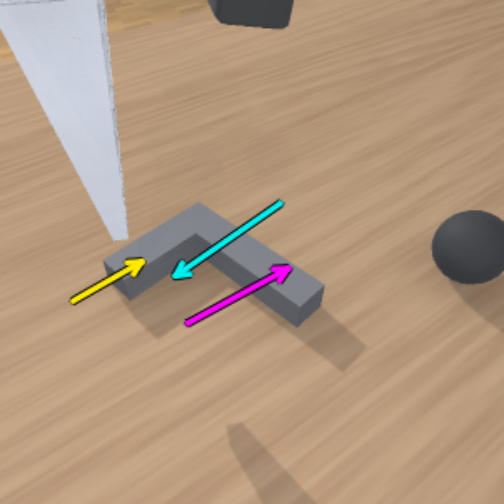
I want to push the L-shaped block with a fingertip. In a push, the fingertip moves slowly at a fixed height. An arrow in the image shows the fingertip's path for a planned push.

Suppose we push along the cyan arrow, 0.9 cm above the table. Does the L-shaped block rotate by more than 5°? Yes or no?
Yes
